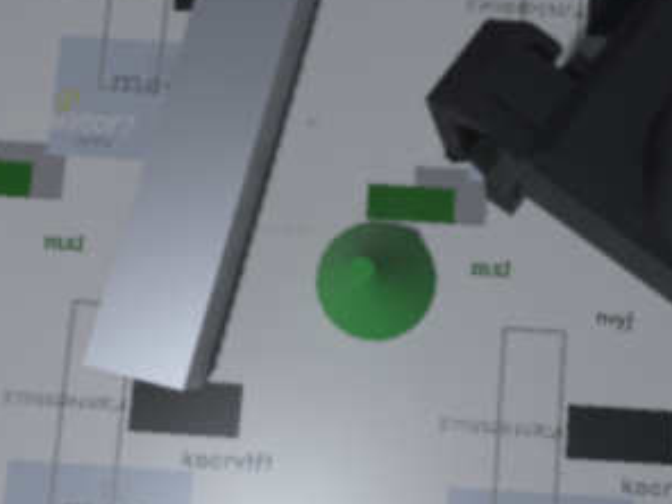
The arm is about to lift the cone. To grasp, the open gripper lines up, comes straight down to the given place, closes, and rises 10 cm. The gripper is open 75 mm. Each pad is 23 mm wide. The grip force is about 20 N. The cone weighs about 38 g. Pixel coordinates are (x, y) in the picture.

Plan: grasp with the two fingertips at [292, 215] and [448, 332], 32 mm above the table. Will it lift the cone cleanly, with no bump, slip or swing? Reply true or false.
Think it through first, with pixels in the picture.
Way in: clear.
The fingers overlap it by 21 mm from their tips.
Width at the pads: 24 mm
Once gripped, the pads press on it about 20° from head-on.
Weight: about 38 g
Center of mass: [372, 277], 0 mm horizontally from the middle of where it's gripped
The pads can hold that.
Answer: true
